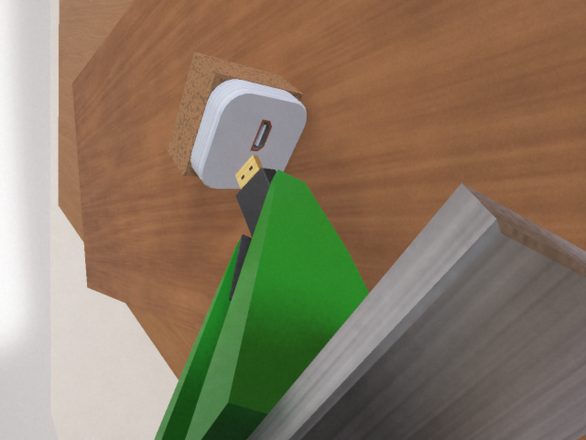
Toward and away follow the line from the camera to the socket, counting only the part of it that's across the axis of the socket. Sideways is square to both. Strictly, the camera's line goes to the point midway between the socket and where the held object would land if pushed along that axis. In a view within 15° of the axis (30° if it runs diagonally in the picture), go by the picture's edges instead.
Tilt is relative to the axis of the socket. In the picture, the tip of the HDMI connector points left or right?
right

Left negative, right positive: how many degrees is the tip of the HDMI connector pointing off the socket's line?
16°

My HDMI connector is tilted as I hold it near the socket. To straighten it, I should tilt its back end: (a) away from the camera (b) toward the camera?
b

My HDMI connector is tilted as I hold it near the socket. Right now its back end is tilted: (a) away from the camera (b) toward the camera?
a

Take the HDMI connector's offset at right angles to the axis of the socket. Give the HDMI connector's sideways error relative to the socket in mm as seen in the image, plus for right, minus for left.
-14 mm

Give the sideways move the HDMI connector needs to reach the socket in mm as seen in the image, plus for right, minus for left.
+14 mm

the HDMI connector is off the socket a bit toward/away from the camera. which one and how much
toward, 10 mm

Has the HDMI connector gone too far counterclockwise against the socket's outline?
No

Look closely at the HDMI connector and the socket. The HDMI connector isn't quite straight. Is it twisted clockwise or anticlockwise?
clockwise

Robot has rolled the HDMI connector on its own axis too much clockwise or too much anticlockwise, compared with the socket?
clockwise
